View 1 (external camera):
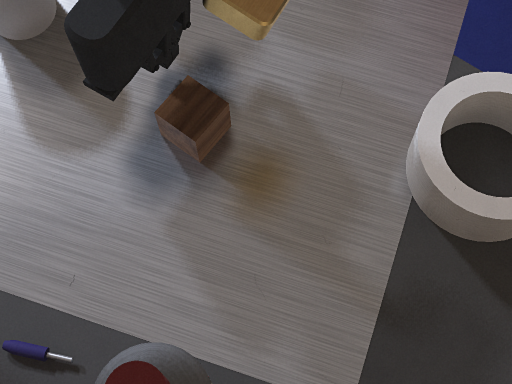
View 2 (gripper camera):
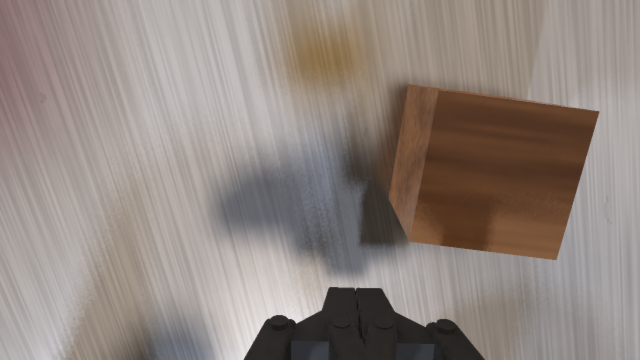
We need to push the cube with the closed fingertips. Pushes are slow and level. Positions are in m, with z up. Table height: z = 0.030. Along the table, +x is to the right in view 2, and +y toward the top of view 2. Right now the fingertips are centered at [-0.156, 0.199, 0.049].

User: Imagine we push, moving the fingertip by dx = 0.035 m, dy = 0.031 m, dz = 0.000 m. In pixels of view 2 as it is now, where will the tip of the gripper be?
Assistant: [482, 214]

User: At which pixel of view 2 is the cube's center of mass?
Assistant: [474, 162]

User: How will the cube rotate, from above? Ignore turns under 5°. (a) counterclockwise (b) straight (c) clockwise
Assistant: a
